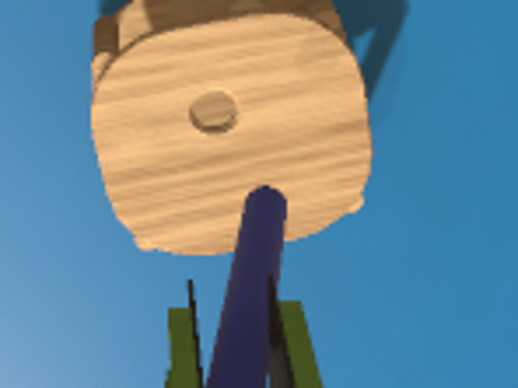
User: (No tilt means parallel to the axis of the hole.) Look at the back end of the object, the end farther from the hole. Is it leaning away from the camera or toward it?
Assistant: Toward it

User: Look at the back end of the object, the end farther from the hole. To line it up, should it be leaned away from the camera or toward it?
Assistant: Away

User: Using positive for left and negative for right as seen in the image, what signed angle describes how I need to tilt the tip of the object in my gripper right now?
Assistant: 7°

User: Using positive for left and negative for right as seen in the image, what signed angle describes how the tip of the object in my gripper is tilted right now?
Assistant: -7°

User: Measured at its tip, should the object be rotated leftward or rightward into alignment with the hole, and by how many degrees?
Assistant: Leftward, 7°

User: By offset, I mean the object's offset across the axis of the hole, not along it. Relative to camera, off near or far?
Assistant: Far

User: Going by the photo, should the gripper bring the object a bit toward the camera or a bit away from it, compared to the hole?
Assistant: A bit toward the camera, 7 mm.

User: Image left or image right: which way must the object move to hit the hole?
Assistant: Image left
